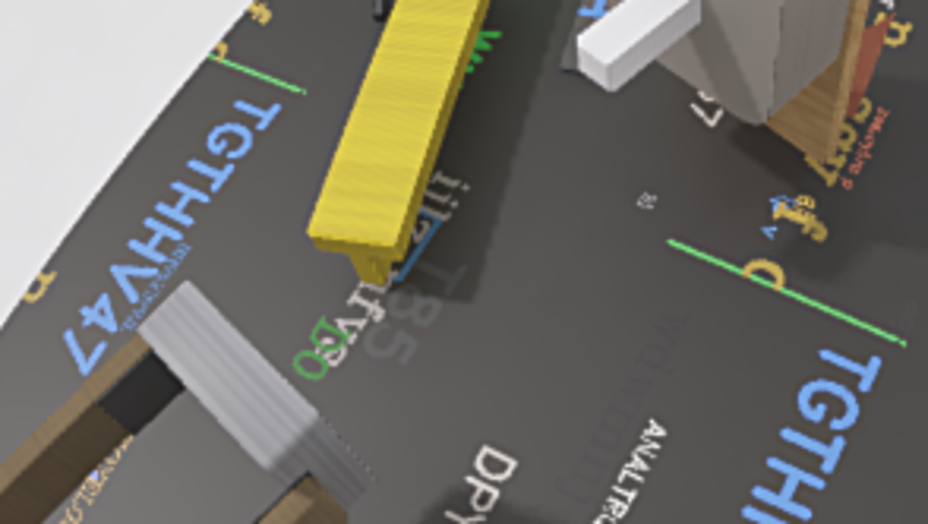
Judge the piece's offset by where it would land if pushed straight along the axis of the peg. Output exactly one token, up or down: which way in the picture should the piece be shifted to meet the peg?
up
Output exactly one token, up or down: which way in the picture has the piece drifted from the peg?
down
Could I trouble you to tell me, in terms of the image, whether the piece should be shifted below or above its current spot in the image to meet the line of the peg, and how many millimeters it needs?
Above, 6.9 mm
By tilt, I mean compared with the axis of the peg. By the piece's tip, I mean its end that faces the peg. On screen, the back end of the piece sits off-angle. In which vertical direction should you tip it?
Up
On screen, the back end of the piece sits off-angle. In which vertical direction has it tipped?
Down
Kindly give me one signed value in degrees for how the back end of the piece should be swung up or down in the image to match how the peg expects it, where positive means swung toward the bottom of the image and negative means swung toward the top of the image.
-2°
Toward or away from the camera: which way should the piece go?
Away from the camera
